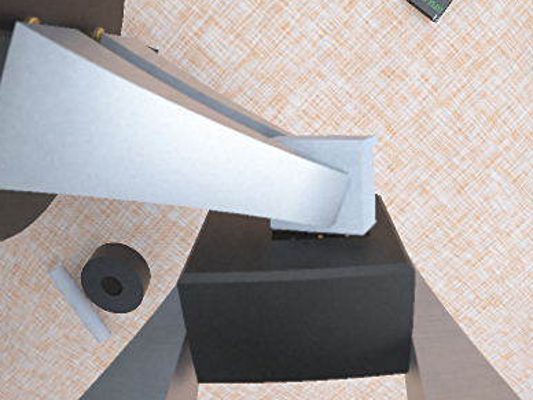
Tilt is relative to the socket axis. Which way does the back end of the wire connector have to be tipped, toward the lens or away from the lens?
Toward the lens

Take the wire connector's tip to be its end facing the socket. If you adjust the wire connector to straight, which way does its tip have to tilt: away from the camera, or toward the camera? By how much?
Away from the camera, 7 degrees

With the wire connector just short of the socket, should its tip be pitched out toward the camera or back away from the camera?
Back away from the camera

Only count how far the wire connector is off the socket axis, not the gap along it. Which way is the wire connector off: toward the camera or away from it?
Toward the camera, 2 mm.

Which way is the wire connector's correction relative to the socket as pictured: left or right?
Left
